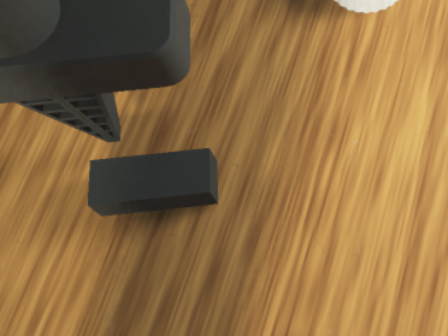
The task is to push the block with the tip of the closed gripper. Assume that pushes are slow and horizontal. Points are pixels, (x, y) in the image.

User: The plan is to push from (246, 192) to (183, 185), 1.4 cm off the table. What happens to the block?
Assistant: It slides along with almost no turn.

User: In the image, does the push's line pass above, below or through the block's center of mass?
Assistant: Through it

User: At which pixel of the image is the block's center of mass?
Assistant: (154, 182)

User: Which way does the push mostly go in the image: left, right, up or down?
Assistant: left
